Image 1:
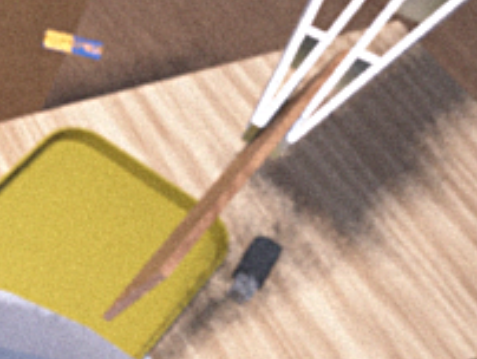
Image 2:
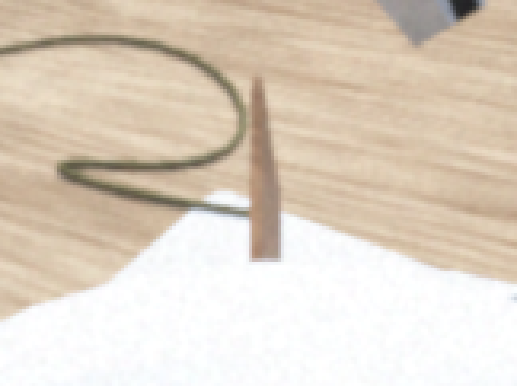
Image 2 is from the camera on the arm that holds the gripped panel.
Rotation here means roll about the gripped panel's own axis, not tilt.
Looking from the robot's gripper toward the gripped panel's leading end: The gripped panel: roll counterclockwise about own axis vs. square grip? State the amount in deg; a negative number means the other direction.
7
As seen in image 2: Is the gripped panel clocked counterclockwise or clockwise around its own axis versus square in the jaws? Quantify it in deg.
counterclockwise, 7°
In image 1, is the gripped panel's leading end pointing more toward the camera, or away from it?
toward
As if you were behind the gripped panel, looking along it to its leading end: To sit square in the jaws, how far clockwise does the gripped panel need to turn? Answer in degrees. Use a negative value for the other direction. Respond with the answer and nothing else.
7
